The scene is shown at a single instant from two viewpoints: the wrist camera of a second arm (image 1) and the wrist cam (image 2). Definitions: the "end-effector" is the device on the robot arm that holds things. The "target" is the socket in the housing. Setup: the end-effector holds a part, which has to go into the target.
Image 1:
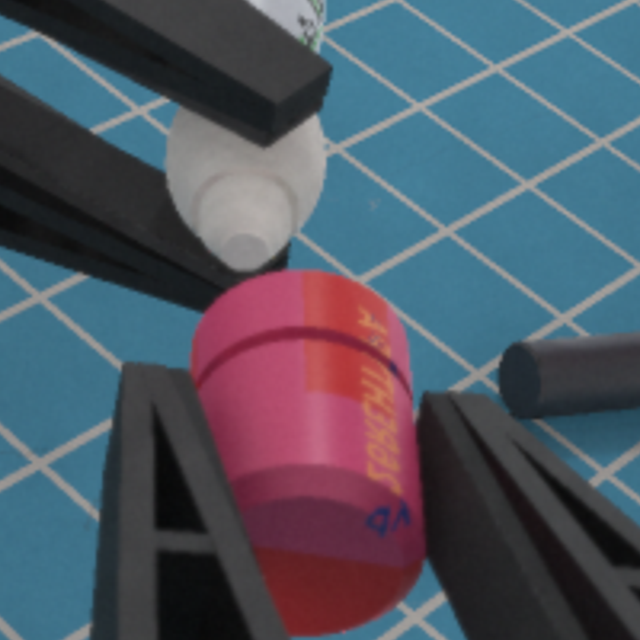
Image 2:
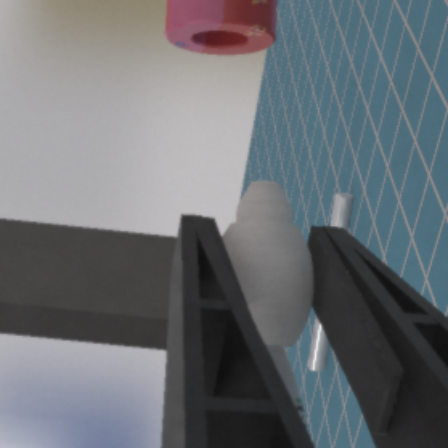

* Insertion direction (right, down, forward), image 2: [0.06, -0.98, 0.16]
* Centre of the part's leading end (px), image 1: (244, 252)
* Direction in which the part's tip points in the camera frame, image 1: [-0.08, 0.62, -0.78]
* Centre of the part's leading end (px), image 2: (265, 183)
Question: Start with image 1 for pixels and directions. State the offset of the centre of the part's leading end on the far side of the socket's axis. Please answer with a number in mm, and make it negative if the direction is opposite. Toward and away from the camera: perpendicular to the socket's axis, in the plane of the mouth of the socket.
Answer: 6
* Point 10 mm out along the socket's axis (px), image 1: (297, 276)
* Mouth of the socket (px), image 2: (220, 39)
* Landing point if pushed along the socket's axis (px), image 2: (271, 38)
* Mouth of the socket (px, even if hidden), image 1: (299, 352)
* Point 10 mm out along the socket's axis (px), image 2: (217, 103)
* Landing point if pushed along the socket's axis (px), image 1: (244, 415)
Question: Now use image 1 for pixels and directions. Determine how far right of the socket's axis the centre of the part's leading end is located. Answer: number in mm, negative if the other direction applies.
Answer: -4
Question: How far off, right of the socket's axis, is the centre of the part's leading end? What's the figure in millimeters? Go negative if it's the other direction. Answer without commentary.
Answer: -4
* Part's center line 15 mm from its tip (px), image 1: (245, 157)
